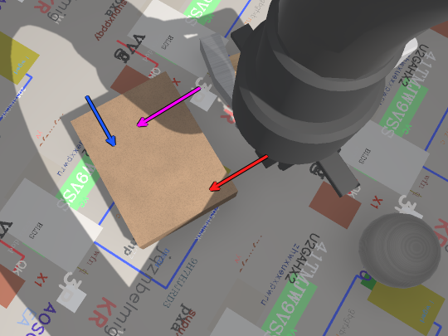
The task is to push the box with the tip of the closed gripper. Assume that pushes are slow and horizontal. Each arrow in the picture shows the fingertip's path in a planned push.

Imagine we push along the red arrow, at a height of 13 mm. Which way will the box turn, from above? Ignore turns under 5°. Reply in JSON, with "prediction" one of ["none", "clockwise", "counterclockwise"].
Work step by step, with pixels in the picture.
The push goes from [266, 156] to [211, 189].
In the picture, it goes mostly left.
The center of mass is at [154, 159].
The push's line passes below the center of mass.
Pushing left, below the center of mass, turns it clockwise.
Answer: {"prediction": "clockwise"}
